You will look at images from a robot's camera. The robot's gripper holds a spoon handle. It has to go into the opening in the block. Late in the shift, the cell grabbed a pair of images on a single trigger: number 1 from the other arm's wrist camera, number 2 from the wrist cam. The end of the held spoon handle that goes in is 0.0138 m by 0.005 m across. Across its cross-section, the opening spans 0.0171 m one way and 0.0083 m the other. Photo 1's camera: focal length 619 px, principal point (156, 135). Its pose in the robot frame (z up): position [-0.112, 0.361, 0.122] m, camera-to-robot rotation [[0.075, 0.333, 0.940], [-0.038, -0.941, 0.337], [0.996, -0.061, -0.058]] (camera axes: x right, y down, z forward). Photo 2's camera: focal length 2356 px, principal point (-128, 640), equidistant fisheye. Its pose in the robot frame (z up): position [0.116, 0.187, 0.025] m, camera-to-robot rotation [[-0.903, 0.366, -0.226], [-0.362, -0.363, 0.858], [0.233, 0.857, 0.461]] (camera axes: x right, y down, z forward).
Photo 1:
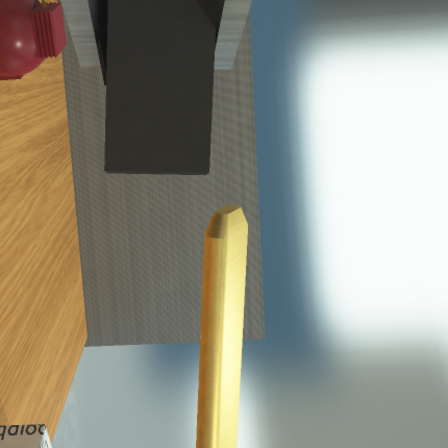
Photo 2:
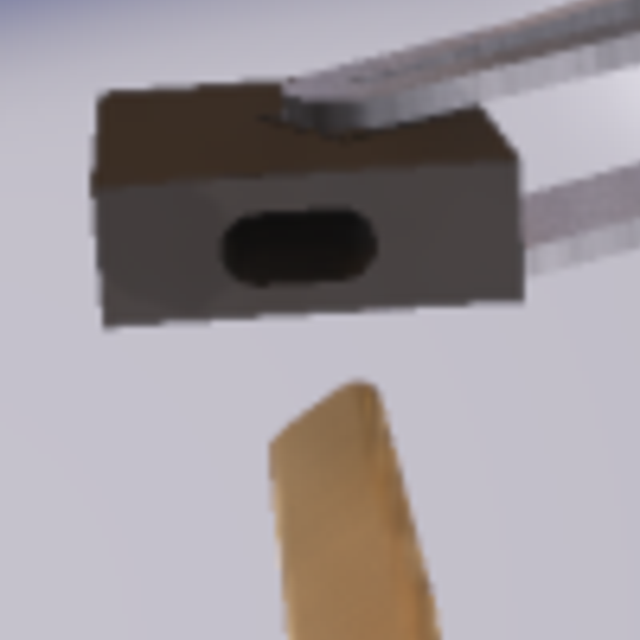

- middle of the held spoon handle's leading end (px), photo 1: (227, 209)
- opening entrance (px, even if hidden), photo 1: (150, 150)
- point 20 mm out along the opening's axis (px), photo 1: (147, 249)
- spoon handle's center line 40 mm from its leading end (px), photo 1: (219, 397)
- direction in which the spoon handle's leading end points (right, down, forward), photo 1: [0.03, -0.99, -0.14]
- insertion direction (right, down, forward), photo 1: [0.03, -0.99, -0.13]
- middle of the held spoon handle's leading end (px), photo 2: (322, 415)
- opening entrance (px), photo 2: (298, 247)
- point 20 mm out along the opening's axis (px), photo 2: (311, 296)
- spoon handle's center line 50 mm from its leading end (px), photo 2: (356, 601)
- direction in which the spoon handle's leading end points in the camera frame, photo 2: [0.12, -0.41, 0.91]
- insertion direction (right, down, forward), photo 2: [0.11, -0.40, 0.91]
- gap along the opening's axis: 11.3 mm
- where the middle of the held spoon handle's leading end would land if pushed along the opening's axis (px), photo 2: (315, 383)
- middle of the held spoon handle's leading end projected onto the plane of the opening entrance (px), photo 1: (230, 152)

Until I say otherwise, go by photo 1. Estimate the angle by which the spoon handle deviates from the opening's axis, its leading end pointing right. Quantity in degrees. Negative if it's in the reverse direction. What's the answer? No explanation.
-0.2

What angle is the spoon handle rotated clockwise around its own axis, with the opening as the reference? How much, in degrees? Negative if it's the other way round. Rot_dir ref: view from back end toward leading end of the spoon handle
-34.3

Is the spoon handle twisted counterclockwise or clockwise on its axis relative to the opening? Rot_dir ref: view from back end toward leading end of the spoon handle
counterclockwise

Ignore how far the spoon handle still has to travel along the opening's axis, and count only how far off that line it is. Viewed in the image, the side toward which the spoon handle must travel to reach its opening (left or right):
Left

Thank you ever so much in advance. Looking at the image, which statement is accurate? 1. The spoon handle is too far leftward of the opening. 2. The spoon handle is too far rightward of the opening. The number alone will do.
2

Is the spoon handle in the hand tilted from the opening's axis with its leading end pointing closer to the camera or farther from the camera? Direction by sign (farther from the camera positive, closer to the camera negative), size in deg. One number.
-0.7

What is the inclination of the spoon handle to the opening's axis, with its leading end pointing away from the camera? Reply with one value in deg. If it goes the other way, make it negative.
-0.7
